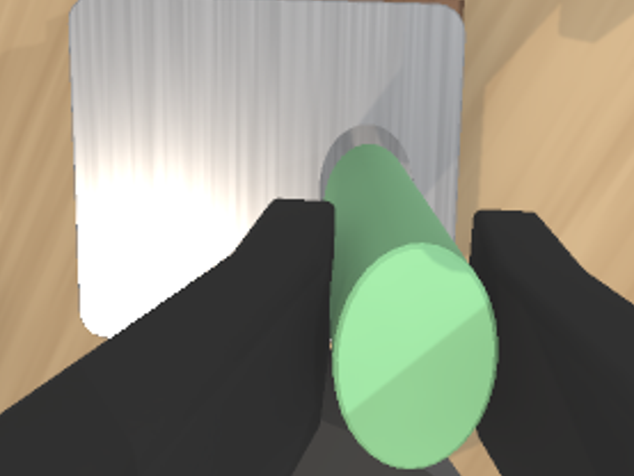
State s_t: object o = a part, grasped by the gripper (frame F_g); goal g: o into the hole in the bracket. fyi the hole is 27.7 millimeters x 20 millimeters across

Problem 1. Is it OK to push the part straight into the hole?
No. Tilt the part's rear end 2° left, pivoting on its leading end. Shift the part 0.11 cm toward the top of the picture. Then guide it straight in.
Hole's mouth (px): (366, 188)
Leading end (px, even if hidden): (367, 205)
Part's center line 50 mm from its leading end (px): (386, 266)
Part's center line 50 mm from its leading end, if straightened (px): (374, 278)
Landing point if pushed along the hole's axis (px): (366, 193)
